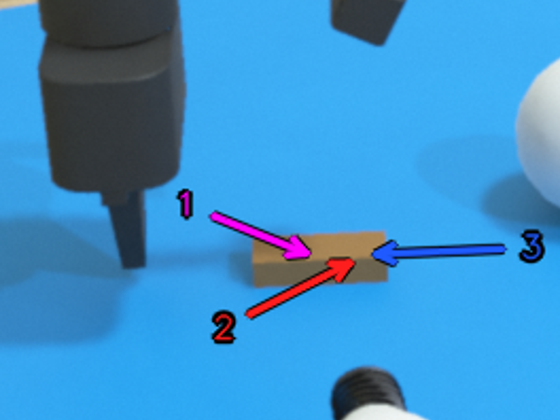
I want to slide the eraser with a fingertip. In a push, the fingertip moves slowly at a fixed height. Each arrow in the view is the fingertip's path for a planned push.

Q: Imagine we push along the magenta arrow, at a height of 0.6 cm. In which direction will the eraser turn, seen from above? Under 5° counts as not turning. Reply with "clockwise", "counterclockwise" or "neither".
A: counterclockwise
